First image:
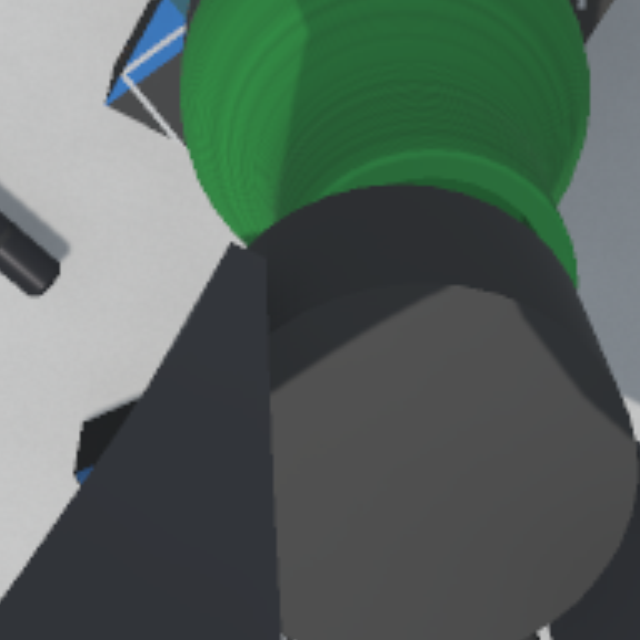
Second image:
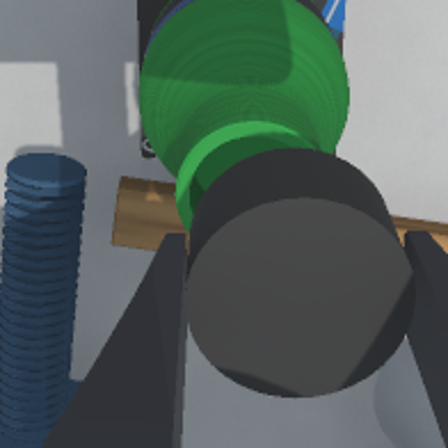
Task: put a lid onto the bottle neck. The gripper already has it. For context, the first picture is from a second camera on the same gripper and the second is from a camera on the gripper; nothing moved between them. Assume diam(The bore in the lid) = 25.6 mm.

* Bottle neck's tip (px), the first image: (427,292)
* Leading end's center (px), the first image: (392,364)
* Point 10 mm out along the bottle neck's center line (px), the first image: (439,346)
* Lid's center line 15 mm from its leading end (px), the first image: (410,468)
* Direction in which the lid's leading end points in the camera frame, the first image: [0.01, -0.41, 0.91]
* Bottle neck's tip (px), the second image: (253,196)
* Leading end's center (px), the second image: (290,241)
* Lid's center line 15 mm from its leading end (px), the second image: (298,294)
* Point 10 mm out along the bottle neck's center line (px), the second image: (255,223)
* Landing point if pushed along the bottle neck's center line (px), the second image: (282,194)
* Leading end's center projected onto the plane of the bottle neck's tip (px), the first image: (377,272)
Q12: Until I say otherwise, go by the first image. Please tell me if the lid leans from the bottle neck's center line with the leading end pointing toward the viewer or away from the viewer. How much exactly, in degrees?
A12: 0°
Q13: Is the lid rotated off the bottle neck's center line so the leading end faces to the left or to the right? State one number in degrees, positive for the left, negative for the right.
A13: 0
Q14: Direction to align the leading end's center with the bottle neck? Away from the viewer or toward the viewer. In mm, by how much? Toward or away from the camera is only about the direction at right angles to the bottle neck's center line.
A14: Away, 2.7 mm
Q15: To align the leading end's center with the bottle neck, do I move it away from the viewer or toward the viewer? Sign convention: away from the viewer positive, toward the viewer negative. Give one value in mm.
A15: 2.7
